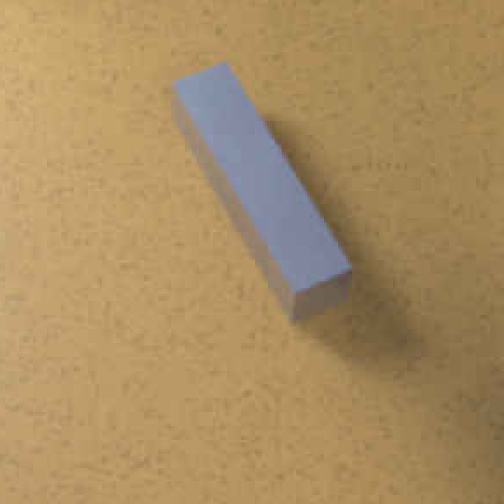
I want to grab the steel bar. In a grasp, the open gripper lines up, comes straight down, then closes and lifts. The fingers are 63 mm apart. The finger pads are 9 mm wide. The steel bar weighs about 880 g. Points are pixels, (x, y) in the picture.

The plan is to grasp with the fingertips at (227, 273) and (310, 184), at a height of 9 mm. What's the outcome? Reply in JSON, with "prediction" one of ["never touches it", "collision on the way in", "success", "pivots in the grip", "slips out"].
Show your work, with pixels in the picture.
Way in: clear.
The fingers overlap it by 21 mm from their tips.
Width at the pads: 36 mm
Once gripped, the pads press on it about 25° from head-on.
Weight: about 880 g
Center of mass: (258, 190), 16 mm horizontally from the middle of where it's gripped
That's more twist than the pads can resist.
Answer: {"prediction": "pivots in the grip"}
